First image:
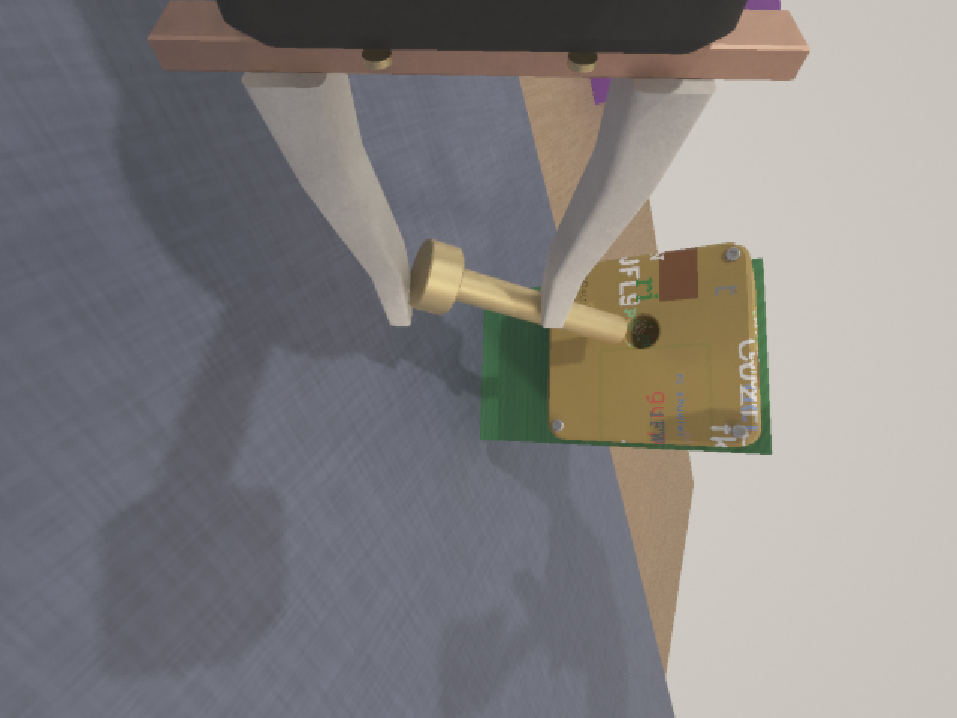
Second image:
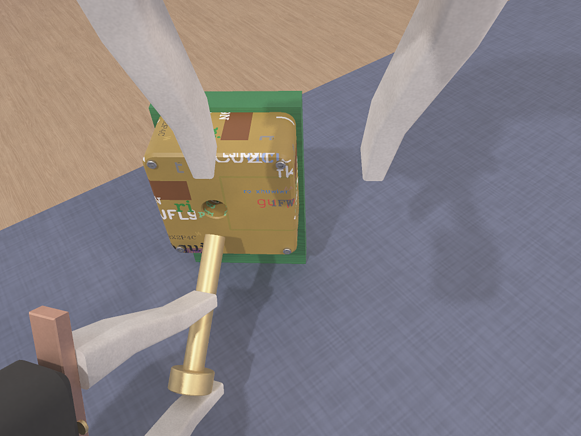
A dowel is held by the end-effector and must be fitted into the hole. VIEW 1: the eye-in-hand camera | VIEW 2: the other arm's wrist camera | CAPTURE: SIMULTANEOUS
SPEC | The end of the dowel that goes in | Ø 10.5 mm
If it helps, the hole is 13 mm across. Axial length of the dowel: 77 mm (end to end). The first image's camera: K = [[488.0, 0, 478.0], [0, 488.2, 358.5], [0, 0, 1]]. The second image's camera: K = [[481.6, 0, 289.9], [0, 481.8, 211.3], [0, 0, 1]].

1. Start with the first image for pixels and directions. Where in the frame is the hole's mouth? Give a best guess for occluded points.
(641, 331)

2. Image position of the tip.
(616, 330)

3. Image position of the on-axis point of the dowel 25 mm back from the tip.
(560, 313)

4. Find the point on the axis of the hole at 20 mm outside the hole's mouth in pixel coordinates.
(627, 321)

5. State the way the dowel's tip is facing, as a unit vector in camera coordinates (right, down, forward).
[0.89, 0.20, 0.40]

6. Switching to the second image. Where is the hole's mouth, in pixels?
(214, 209)

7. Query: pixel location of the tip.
(215, 235)

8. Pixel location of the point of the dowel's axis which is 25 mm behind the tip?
(207, 284)

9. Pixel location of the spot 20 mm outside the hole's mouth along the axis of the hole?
(208, 238)

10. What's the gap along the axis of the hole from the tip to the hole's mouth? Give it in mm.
13 mm

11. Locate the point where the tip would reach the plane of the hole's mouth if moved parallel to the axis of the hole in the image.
(219, 216)

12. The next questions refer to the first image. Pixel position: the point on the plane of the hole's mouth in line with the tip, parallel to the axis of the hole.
(626, 336)

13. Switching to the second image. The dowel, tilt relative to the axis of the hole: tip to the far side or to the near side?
Near side

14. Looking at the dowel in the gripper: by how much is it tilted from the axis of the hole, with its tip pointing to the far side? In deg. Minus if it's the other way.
-33

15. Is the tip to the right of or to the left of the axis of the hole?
Right

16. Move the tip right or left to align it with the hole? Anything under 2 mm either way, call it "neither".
Left

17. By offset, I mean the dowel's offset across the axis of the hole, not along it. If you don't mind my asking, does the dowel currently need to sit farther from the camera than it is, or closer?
closer

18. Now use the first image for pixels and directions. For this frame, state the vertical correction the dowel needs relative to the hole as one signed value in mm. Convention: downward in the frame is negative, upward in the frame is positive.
+1 mm

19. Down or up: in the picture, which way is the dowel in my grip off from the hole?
down
